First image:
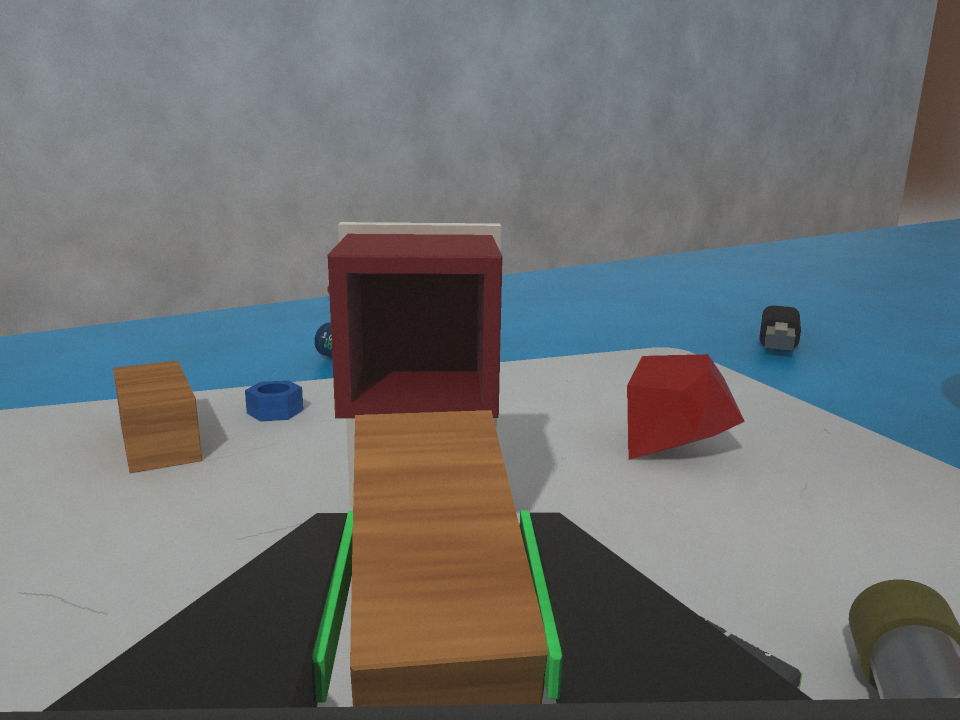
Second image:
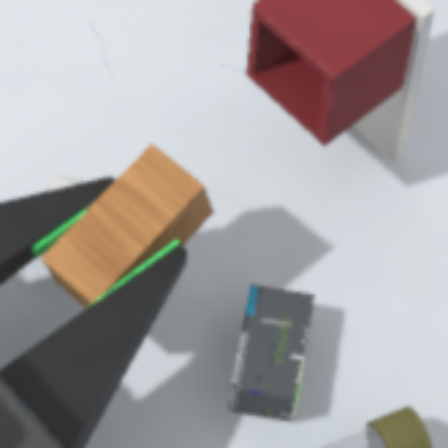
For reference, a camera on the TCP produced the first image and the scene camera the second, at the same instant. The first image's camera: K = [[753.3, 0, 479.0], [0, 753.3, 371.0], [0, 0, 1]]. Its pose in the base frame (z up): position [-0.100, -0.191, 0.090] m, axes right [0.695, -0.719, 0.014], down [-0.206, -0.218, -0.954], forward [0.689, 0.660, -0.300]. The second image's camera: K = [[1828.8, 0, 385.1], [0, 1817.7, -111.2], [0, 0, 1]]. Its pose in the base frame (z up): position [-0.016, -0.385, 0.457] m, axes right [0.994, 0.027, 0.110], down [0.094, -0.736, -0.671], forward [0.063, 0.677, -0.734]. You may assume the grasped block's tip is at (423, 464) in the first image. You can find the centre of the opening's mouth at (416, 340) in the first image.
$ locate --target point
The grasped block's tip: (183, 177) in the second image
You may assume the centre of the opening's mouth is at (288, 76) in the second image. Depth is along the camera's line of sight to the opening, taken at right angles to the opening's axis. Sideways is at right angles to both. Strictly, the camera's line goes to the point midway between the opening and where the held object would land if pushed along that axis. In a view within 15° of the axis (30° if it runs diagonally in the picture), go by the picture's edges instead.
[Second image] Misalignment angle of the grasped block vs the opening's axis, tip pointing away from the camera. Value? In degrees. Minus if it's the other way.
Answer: -11
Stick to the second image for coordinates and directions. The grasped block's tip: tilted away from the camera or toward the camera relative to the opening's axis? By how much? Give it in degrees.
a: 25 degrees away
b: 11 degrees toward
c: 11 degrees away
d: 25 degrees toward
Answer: b
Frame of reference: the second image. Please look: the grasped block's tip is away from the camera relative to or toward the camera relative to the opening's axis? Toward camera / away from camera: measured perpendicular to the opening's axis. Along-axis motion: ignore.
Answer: Away
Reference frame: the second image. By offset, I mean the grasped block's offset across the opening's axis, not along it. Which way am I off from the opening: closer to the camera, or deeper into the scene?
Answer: Deeper into the scene.
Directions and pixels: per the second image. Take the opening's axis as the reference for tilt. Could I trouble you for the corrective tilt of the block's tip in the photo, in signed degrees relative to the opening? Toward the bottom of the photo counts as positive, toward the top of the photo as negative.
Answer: +11°
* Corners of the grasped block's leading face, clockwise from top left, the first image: (355, 413), (491, 408), (484, 509), (360, 516)
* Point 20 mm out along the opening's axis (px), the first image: (412, 371)
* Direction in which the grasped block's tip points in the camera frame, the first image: [-0.13, -0.53, 0.84]
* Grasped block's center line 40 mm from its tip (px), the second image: (77, 290)
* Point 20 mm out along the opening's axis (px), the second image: (233, 115)
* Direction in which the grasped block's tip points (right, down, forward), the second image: [0.64, -0.67, 0.36]
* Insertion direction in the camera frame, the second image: [0.70, -0.47, 0.54]
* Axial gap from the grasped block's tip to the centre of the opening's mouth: 39.2 mm
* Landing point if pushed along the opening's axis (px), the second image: (291, 99)
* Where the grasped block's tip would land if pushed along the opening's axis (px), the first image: (428, 381)
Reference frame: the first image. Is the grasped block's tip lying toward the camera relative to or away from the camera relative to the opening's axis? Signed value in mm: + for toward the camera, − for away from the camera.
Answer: -8.1
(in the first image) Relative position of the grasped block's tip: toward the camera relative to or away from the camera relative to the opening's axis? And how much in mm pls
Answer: Away, 8.1 mm
